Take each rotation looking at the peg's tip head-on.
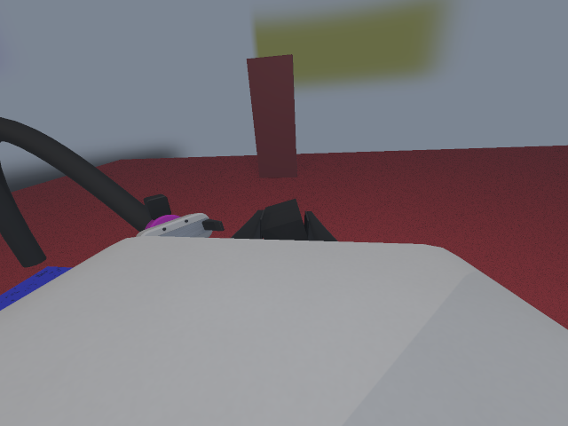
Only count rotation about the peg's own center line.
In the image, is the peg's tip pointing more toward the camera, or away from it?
Away

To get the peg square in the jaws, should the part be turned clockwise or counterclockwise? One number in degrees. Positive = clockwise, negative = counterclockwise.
-18.2
